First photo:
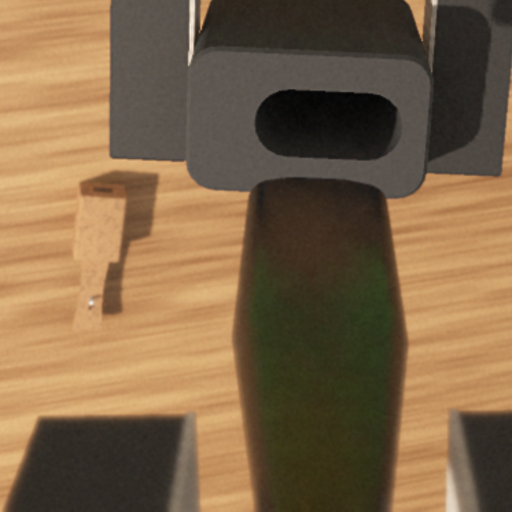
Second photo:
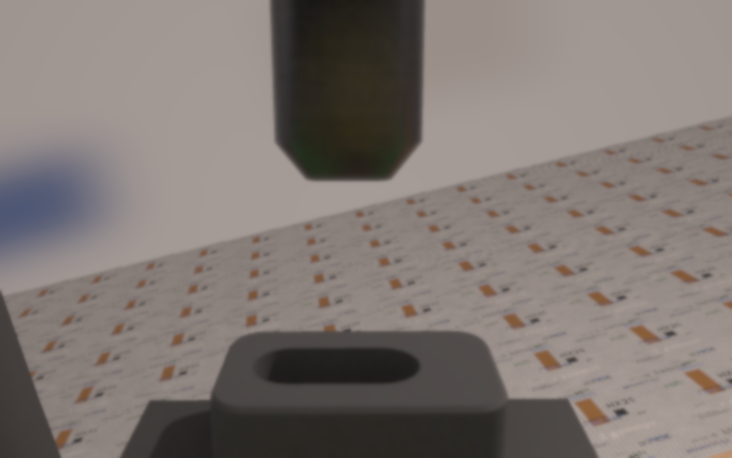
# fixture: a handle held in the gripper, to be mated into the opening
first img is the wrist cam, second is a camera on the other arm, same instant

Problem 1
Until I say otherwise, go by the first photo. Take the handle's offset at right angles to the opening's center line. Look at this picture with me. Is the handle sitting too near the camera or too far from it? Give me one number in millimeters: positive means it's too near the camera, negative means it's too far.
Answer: -0.7 mm
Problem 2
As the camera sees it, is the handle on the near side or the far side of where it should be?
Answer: the far side
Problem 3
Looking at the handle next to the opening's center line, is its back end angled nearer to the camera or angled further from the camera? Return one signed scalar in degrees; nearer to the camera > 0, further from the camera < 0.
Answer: 0
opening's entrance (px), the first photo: (328, 125)
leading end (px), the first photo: (317, 191)
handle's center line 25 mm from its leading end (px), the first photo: (319, 288)
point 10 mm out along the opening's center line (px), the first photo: (329, 151)
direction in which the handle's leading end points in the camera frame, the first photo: [0.01, -0.31, 0.95]
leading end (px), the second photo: (348, 178)
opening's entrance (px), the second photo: (336, 364)
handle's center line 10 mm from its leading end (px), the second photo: (348, 83)
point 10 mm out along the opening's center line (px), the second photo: (335, 283)
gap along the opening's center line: 21.8 mm
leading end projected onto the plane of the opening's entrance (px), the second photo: (349, 361)
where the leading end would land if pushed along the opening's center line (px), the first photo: (316, 130)
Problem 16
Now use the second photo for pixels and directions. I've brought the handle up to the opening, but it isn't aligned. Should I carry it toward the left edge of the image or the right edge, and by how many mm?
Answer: The left edge, 1.5 mm
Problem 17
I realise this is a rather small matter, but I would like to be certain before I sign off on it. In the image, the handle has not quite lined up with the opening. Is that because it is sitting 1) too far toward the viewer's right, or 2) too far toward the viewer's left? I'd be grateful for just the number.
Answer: 1
